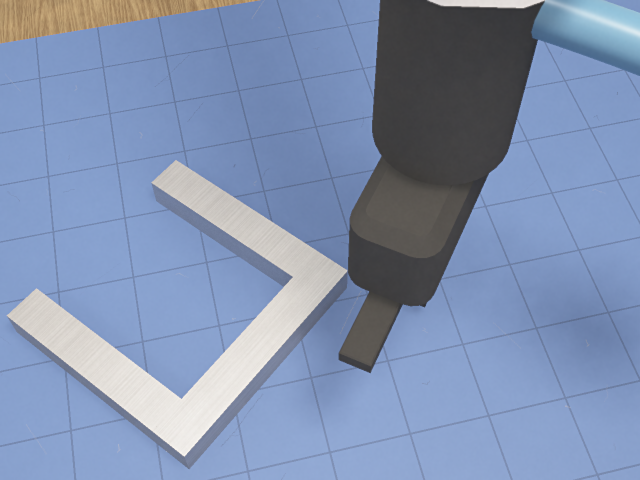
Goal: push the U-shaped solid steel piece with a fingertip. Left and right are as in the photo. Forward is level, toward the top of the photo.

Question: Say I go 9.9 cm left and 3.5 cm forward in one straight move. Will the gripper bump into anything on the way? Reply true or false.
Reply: true
